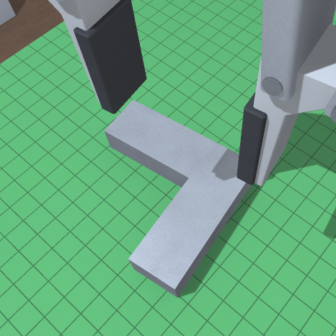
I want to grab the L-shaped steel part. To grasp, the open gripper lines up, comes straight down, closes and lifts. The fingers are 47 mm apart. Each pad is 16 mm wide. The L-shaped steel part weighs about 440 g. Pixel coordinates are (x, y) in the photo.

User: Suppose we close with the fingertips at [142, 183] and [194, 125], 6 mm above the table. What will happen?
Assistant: It's held firmly, and lifts cleanly.
